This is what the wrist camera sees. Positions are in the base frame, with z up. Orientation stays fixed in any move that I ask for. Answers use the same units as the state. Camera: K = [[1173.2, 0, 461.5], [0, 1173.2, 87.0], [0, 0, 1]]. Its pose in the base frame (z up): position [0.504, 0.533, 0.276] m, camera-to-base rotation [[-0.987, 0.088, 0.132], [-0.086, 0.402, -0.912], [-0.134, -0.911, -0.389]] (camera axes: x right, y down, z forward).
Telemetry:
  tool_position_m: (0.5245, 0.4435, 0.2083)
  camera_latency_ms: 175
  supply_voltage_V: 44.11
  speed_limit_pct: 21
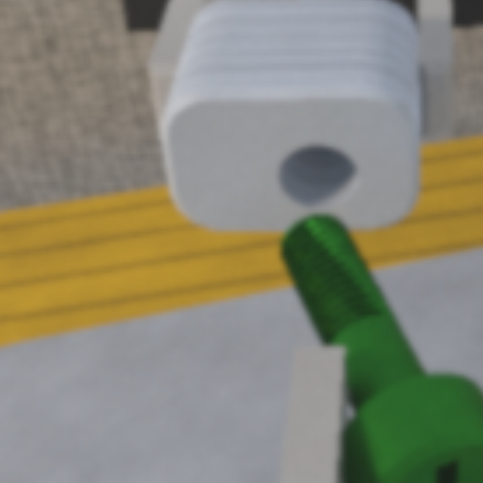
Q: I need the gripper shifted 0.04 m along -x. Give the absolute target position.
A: (0.4845, 0.4435, 0.2083)
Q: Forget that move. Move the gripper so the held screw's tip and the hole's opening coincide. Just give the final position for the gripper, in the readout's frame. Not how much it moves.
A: (0.5258, 0.4323, 0.2102)
